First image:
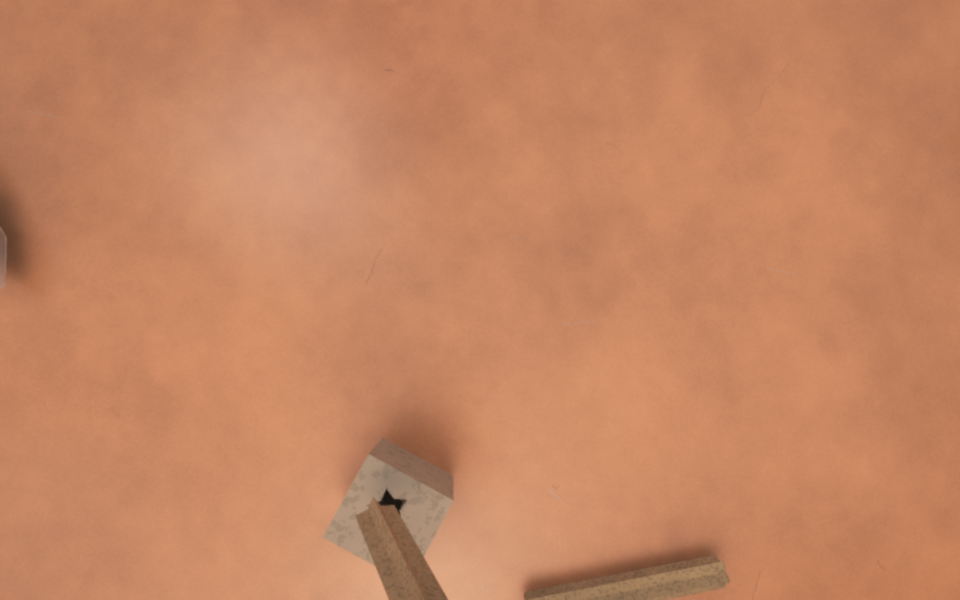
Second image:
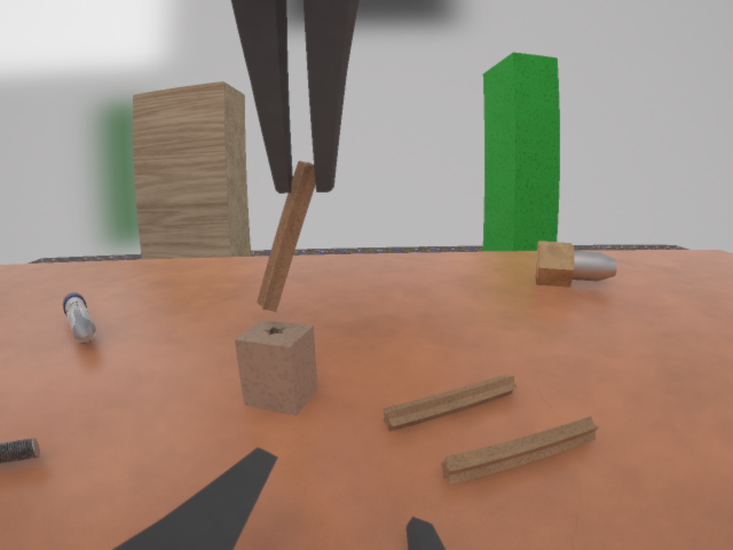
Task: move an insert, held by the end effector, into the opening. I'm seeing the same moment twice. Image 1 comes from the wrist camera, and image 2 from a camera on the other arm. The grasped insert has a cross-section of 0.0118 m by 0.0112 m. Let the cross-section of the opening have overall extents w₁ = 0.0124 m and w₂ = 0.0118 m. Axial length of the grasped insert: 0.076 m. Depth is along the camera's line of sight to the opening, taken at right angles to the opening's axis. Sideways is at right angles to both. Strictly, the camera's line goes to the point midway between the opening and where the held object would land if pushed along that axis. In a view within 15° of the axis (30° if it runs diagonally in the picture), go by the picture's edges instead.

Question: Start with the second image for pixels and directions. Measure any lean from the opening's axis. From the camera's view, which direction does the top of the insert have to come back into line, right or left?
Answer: Left
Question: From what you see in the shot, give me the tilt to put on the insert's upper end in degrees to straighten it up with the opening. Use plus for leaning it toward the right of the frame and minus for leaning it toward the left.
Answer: -18.4°
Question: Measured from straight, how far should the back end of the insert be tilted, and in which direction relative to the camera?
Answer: 10.2°, away from the camera
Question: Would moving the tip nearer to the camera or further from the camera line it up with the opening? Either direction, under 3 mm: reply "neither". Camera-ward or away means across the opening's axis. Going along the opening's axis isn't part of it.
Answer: neither
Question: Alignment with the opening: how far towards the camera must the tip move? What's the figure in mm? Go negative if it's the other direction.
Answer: 1.5
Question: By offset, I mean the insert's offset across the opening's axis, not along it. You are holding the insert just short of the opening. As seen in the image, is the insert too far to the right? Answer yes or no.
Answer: No
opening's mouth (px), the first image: (388, 509)
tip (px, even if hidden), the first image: (375, 515)
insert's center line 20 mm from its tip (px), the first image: (390, 546)
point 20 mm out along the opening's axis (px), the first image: (380, 527)
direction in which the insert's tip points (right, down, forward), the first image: [-0.36, -0.07, 0.93]
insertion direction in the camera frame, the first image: [-0.04, 0.09, 0.99]
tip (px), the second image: (267, 307)
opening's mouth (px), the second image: (274, 330)
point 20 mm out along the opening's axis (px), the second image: (271, 293)
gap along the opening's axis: 12.7 mm
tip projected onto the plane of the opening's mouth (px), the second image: (269, 329)
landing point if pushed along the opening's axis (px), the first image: (380, 504)
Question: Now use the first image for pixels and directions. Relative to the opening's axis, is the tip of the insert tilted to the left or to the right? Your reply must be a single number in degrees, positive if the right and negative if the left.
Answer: -21.0
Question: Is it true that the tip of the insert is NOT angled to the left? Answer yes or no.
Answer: no
